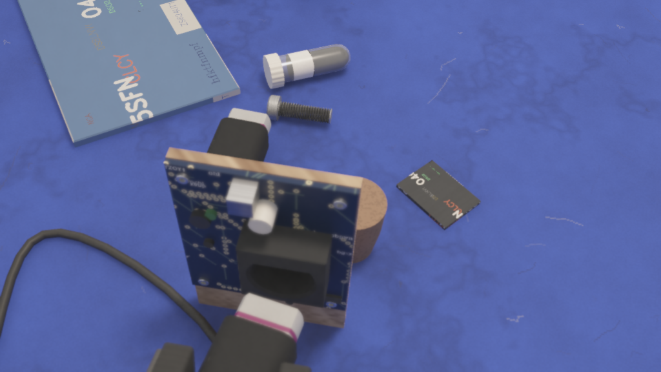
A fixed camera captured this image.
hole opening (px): (281, 280)
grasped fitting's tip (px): (273, 309)
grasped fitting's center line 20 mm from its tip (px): (248, 366)
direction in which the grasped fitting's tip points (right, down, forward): [0.33, -0.74, 0.59]
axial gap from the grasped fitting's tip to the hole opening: 13 mm
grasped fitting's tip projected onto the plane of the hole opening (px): (282, 273)
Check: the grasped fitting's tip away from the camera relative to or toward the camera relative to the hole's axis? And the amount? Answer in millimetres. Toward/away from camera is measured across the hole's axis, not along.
toward, 5 mm
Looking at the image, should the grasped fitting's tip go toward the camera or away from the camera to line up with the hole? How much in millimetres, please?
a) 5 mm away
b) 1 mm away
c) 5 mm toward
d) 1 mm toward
a
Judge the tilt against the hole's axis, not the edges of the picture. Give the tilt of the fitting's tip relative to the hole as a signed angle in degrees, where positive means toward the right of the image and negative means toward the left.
+9°
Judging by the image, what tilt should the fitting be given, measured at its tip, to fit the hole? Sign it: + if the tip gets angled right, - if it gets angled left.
-9°
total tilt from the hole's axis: 10 degrees
